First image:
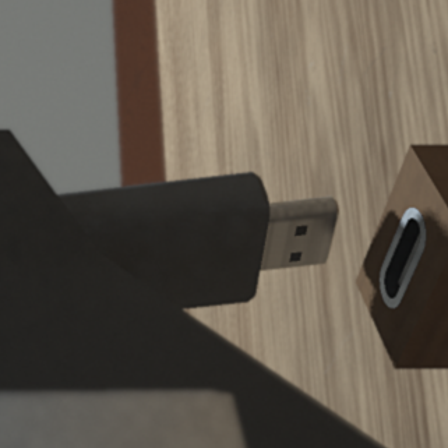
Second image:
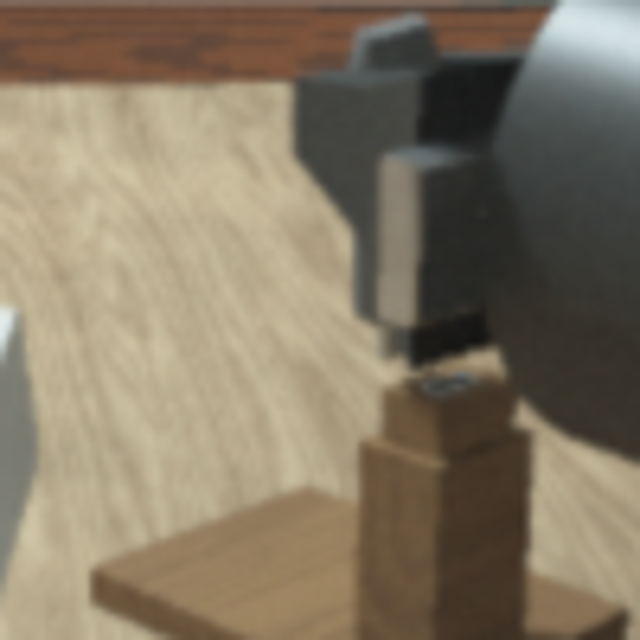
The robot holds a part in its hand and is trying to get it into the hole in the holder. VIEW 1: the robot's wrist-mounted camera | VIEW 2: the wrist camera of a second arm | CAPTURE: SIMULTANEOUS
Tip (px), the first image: (329, 230)
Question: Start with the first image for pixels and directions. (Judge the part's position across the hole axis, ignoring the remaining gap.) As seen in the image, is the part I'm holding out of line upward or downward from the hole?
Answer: upward
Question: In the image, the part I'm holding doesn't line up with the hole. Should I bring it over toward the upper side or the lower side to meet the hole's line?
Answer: lower
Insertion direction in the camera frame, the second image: [-0.07, 0.96, 0.29]
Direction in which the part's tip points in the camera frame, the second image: [-0.03, 0.92, 0.39]
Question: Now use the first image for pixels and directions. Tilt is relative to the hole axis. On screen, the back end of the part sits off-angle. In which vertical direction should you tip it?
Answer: Up
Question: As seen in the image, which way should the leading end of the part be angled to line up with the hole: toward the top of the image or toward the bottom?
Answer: bottom
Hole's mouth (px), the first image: (402, 259)
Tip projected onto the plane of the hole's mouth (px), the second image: (401, 375)
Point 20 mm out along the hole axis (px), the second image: (455, 247)
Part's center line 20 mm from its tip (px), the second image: (398, 221)
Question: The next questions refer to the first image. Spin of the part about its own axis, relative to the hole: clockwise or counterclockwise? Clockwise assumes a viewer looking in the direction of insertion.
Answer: Clockwise
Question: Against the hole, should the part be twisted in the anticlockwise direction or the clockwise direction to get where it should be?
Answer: anticlockwise
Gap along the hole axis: 3.5 mm
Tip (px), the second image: (401, 351)
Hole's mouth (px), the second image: (450, 382)
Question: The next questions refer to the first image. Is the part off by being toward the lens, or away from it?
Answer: Away from the lens, 7.0 mm.
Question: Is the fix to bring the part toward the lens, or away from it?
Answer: Toward the lens, 7.0 mm.
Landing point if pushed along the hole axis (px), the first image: (366, 230)
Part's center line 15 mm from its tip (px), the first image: (171, 248)
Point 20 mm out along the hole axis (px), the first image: (174, 260)
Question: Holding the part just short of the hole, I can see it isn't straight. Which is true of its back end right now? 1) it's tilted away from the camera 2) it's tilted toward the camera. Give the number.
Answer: 1
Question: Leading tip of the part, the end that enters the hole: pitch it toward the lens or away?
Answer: Away
